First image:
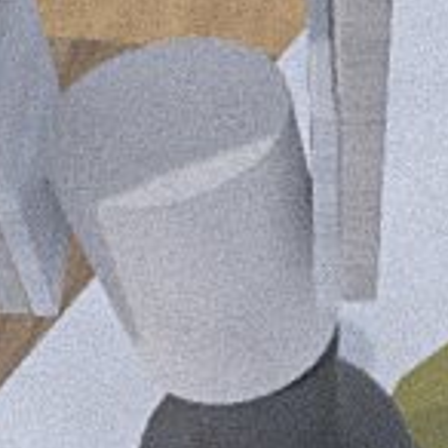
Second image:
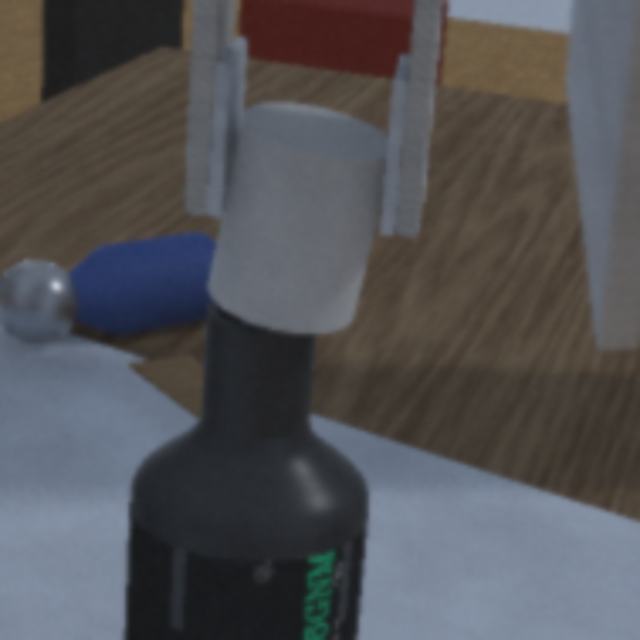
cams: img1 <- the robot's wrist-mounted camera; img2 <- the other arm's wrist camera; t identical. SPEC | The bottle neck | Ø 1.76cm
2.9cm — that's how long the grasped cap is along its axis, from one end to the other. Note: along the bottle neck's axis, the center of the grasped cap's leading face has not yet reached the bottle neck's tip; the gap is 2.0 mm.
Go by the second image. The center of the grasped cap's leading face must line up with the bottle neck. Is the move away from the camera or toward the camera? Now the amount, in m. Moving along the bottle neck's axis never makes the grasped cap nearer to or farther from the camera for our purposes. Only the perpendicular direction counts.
0.001 m away
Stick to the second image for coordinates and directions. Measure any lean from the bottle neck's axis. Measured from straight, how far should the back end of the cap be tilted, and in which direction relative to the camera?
4°, away from the camera
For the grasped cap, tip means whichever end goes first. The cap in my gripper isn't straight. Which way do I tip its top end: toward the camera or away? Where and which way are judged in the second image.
Away from the camera.
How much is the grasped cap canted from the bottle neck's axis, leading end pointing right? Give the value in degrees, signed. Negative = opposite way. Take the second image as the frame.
-8
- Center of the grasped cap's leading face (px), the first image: (236, 319)
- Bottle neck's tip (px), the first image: (262, 330)
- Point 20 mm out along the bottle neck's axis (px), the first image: (250, 211)
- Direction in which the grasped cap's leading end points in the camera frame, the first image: [0.14, 0.63, 0.76]
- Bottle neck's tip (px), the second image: (262, 311)
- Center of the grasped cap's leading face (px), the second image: (280, 301)
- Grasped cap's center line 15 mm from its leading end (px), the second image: (300, 214)
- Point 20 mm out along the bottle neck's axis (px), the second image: (270, 189)
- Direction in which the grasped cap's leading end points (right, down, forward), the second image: [-0.24, 0.88, 0.41]
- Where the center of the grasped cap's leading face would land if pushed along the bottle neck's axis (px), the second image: (280, 313)
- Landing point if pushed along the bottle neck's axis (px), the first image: (237, 329)
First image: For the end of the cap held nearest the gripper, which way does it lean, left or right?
left
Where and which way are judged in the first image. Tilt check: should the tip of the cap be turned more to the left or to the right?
left
